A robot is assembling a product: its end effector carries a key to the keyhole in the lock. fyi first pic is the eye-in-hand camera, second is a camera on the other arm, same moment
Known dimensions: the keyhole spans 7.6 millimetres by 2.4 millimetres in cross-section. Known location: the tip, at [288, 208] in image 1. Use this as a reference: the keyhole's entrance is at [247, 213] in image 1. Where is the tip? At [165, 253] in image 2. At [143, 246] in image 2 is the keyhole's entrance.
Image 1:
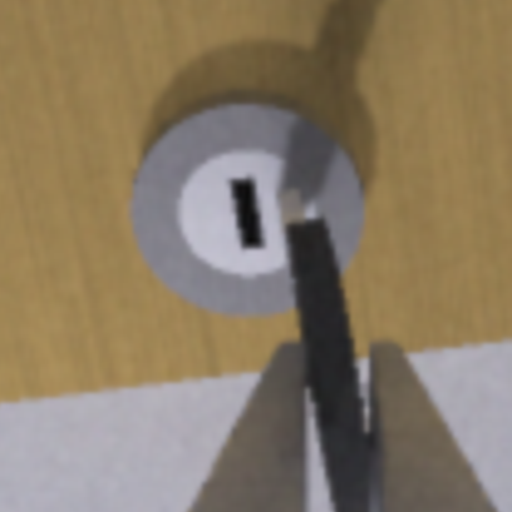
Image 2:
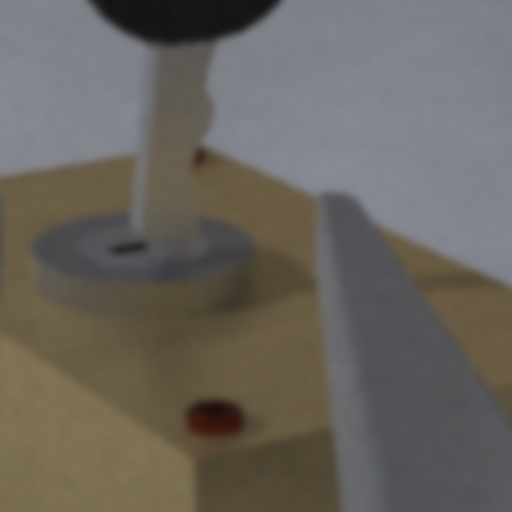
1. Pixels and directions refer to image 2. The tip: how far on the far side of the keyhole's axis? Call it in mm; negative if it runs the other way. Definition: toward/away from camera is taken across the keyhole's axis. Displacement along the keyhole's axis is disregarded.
-3
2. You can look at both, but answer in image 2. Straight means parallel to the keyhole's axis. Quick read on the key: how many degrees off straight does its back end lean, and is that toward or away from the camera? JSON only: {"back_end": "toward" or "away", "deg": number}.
{"back_end": "toward", "deg": 5}
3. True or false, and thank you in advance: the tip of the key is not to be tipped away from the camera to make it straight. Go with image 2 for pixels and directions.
True
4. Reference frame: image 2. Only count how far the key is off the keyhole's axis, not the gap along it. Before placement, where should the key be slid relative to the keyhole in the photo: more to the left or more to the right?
It should be slid more to the left.
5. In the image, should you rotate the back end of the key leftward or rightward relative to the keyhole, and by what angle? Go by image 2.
Leftward, 5°
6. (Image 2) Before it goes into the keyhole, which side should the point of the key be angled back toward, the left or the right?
It should be angled back toward the right.
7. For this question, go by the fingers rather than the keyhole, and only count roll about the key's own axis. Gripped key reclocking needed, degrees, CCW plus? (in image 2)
-8°
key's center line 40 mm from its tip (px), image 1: [338, 400]
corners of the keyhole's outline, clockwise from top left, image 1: [229, 179], [253, 176], [265, 246], [241, 249]
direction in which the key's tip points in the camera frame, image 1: [-0.11, -0.43, 0.90]
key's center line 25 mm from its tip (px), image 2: [187, 17]
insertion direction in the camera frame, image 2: [0.01, 0.96, 0.29]
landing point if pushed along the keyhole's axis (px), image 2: [165, 256]
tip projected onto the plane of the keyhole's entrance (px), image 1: [288, 206]
